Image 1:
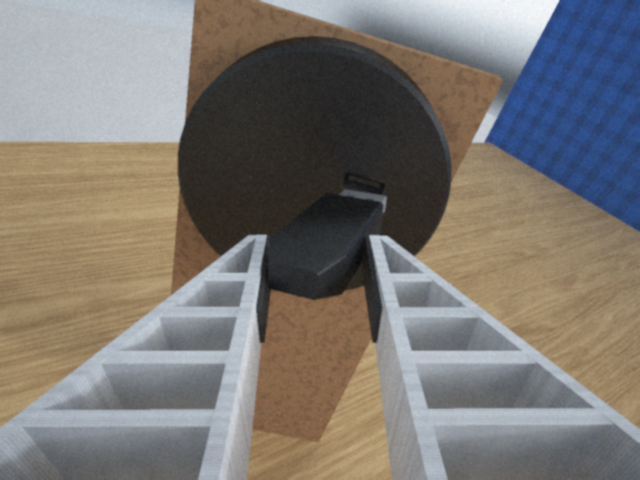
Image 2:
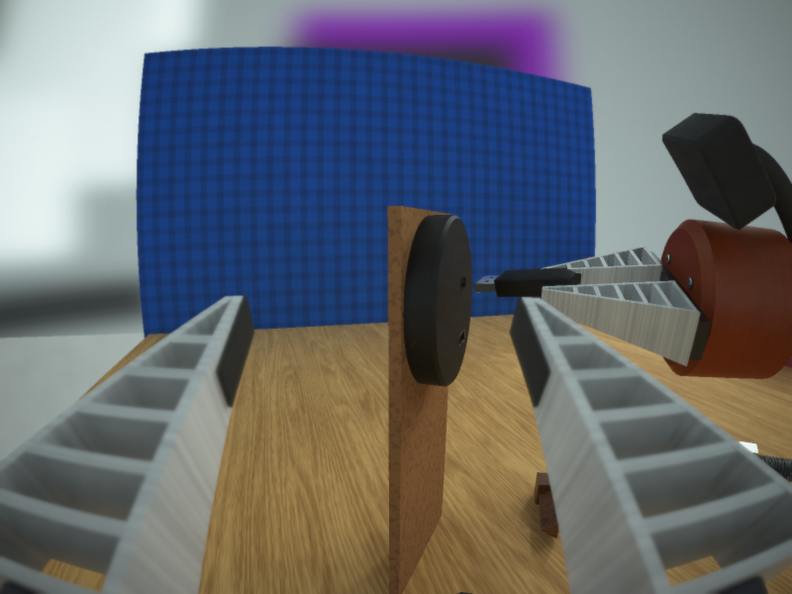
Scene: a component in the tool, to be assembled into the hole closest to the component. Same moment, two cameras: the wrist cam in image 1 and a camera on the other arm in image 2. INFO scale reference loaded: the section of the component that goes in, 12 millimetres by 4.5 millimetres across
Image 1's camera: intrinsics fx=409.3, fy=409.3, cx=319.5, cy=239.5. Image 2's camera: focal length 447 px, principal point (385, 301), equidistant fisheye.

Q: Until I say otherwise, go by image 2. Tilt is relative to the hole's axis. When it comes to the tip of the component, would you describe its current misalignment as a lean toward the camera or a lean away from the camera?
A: Away
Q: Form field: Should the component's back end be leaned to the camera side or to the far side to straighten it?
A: The back end should be leaned 20° to the far side.
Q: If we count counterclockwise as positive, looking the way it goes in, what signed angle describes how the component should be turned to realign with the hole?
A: -14°
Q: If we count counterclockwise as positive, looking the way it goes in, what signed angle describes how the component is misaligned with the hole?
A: 14°
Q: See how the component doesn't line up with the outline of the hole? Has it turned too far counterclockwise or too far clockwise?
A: counterclockwise
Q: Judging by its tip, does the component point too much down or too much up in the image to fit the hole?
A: down
